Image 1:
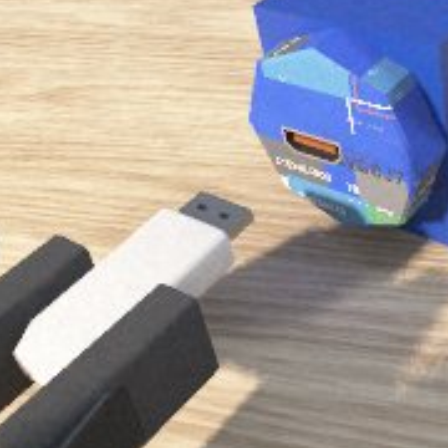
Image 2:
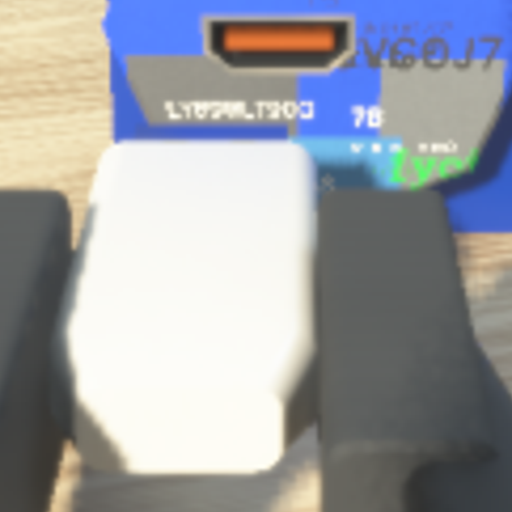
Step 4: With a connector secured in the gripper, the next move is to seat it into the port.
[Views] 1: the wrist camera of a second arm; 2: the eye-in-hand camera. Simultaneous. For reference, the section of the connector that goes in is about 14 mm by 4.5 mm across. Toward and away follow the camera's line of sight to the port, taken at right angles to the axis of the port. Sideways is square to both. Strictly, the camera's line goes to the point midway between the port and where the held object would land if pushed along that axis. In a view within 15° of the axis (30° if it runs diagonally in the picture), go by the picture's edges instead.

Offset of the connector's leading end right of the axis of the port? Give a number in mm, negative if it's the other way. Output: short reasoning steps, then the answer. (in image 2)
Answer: Leading end at [212, 146], port at [278, 44]
Gap along the axis ≈ 21.2 mm
Pushed straight in, it lands at [221, 72]
Its miss has a component of 54.6 px left
Scale that way ≈ 9.53 px/mm
Offset = 54.6 / 9.53 = 5.7 mm
=> -5.7
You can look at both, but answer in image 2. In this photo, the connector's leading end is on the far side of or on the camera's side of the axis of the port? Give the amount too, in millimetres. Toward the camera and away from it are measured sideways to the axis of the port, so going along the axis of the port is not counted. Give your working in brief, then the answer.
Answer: Image 2: leading end at [212, 146], port at [278, 44]
Image 1: leading end at [229, 207], port at [312, 146]
Let g be the gap along the axis, d the offset away from image 2's camera, and s the offset to the right in image 2
s ≈ -5.7 mm
In image 2 it looks 9.8 mm out along the axis: 0.31 g + 0.95 d + 0.05 s = 9.8
In image 1 it looks 20.9 mm out along the axis: 0.81 g + 0.45 d - 0.38 s = 20.9
Solving: g = 21.0 mm, d = 3.7 mm
=> 3.7 mm to the far side
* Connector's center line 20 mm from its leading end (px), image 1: [160, 269]
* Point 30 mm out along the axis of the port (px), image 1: [218, 230]
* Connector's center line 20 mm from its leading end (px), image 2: [201, 239]
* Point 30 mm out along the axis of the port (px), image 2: [275, 150]
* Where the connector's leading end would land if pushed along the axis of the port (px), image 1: [293, 151]
